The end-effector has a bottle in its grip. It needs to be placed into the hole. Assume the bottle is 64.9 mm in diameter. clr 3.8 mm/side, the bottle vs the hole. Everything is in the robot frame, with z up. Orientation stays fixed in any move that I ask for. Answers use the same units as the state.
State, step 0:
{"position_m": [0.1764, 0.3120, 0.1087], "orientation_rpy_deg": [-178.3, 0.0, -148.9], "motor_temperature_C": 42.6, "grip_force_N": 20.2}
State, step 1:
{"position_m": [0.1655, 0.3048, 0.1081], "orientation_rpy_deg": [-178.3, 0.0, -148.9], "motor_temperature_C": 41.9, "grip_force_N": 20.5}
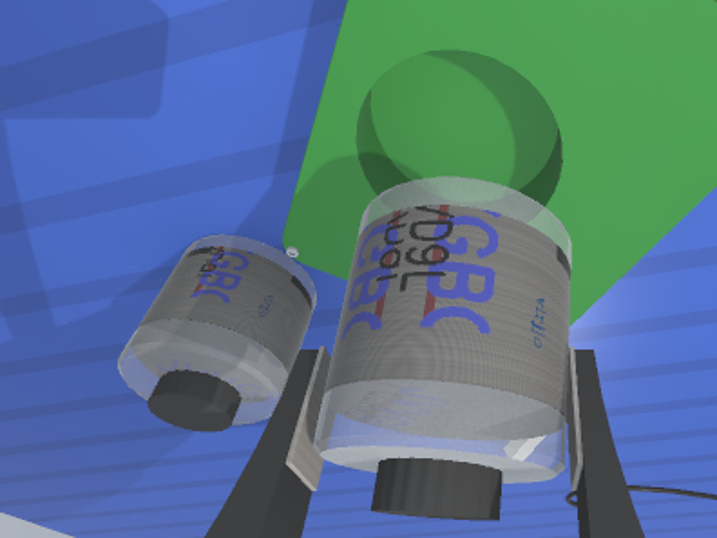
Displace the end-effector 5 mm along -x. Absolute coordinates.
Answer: [0.1605, 0.3048, 0.1081]
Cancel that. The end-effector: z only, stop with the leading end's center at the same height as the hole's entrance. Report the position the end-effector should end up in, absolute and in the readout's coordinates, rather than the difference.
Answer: [0.1655, 0.3048, 0.0691]
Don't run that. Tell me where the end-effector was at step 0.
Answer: [0.1764, 0.3120, 0.1087]
